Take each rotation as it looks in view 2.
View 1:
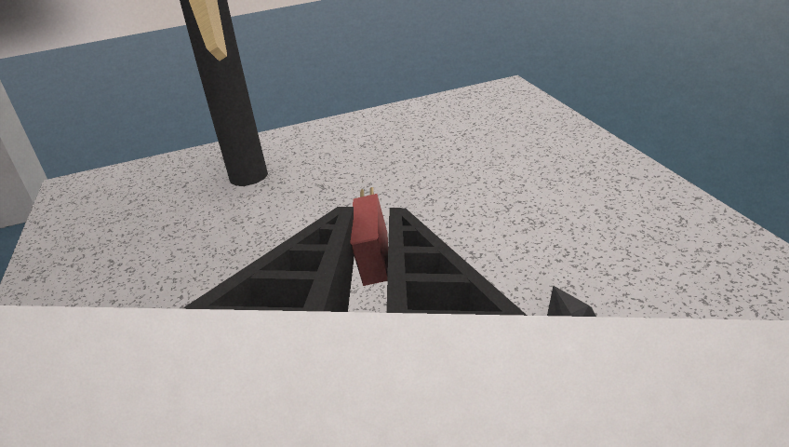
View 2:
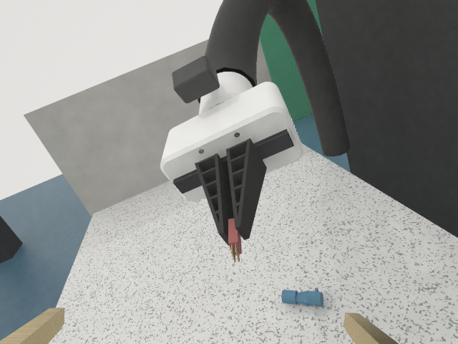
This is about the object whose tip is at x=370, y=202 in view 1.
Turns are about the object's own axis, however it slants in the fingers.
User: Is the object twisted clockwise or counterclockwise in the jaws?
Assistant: Clockwise
